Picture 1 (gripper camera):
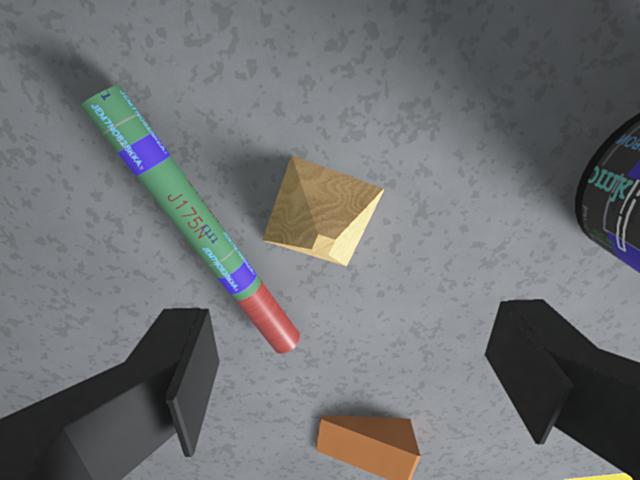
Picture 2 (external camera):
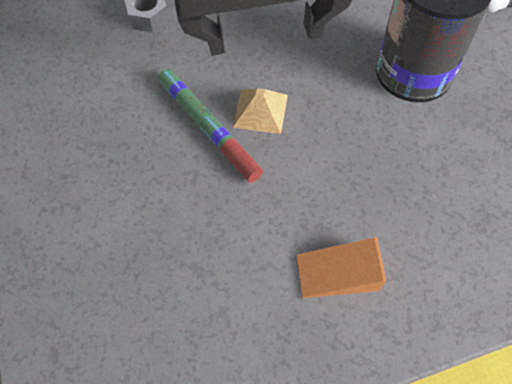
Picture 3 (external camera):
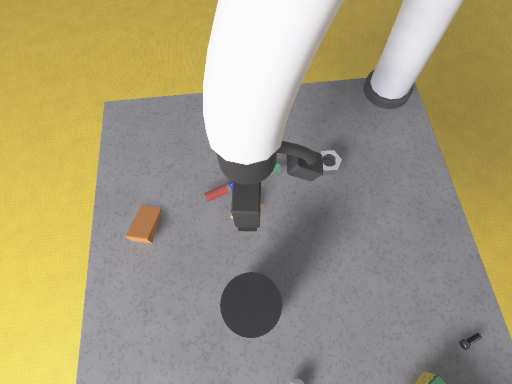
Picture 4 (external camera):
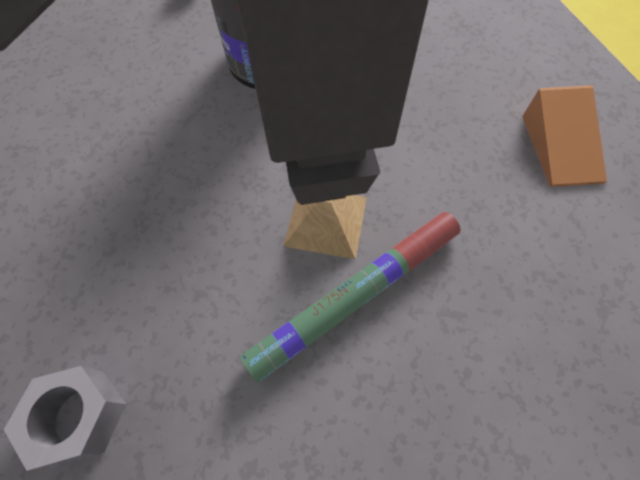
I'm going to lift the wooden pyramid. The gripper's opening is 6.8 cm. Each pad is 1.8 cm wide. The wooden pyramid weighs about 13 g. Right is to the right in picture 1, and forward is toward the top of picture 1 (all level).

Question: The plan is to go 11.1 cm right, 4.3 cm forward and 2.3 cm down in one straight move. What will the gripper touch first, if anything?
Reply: The can
